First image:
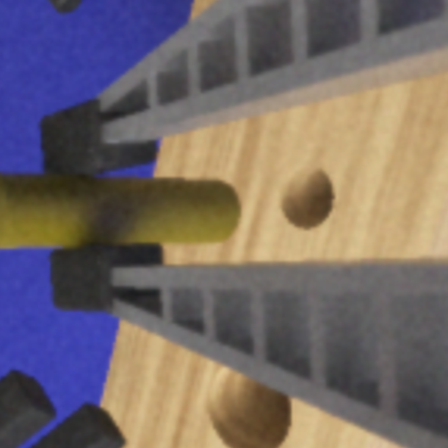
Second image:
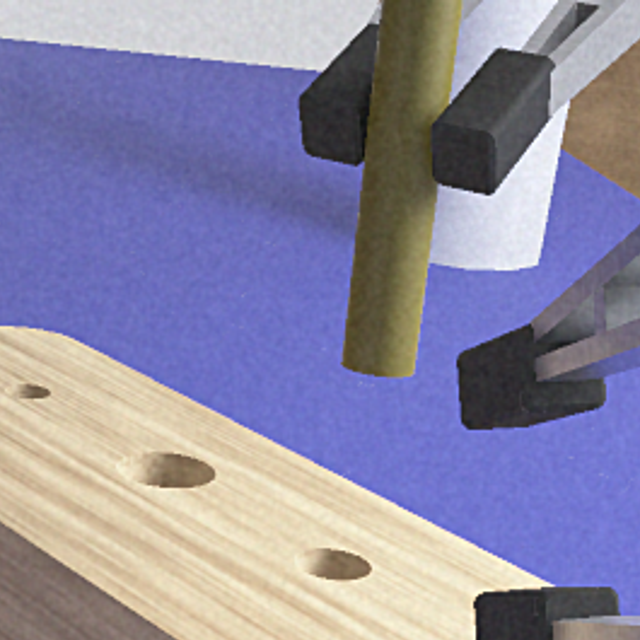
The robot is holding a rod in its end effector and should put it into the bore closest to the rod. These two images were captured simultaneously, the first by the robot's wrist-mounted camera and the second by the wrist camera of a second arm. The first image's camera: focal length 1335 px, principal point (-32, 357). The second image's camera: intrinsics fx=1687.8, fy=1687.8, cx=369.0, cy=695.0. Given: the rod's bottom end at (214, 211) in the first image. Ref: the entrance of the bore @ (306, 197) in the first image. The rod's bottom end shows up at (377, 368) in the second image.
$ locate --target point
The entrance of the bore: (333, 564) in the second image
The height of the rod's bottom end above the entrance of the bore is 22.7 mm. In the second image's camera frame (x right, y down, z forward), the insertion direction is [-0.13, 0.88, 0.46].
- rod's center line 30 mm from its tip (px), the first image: (49, 210)
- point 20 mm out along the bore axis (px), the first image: (211, 202)
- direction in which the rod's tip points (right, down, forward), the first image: [0.72, -0.07, 0.69]
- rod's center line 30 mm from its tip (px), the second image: (413, 74)
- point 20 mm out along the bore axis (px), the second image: (354, 394)
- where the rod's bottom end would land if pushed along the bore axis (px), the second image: (352, 560)
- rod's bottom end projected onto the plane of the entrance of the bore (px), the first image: (322, 204)
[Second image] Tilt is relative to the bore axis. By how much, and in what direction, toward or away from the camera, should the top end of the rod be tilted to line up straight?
4° toward the camera
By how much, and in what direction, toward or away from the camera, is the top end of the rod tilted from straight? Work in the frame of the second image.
4° away from the camera
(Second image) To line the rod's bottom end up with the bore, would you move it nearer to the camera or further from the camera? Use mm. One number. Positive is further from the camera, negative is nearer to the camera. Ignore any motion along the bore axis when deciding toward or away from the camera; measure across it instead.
-1.7
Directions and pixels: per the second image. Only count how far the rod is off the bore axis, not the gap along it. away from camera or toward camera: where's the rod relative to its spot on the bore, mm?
away from camera, 1.7 mm
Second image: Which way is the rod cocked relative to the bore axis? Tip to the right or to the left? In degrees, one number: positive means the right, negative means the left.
+1
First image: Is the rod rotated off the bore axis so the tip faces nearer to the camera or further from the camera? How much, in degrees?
further, 3°
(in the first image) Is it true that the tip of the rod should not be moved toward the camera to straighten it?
No
